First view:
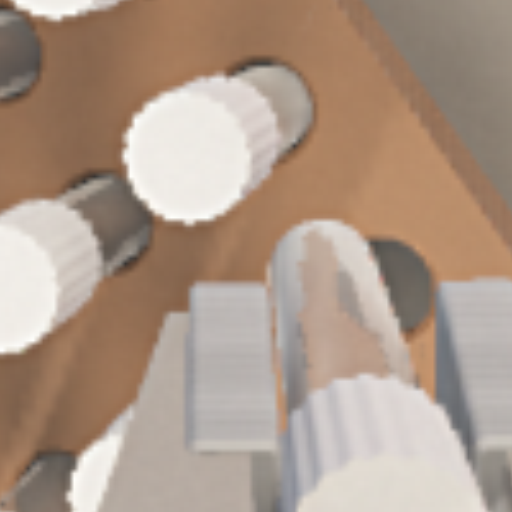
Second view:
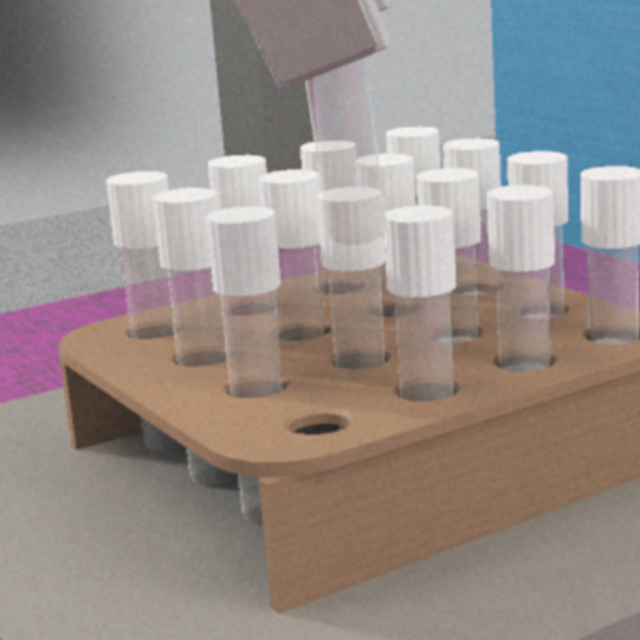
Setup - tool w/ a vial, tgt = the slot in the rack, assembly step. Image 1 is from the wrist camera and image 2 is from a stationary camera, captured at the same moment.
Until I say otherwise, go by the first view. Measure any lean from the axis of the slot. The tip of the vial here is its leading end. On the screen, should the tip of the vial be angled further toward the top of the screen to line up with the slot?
No

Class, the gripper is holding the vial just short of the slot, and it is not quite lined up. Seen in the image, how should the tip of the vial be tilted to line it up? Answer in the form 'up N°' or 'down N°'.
down 3°

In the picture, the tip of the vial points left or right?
left

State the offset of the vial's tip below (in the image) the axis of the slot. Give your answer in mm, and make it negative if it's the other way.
-10
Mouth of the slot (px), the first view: x=383, y=288
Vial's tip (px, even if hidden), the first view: x=322, y=271
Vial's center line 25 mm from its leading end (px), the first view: x=342, y=354
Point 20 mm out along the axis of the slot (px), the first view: x=355, y=331
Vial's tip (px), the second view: x=358, y=232
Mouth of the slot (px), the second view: x=318, y=421
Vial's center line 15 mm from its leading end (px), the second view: x=347, y=156
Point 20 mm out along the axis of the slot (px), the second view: x=310, y=319
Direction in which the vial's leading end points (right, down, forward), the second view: [0.09, 0.85, 0.53]
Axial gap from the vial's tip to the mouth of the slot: 36 mm
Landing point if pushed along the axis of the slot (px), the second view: x=370, y=417
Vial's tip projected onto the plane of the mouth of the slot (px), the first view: x=378, y=204

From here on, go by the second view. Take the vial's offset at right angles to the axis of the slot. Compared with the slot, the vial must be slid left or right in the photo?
Left

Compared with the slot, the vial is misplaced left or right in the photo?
Right
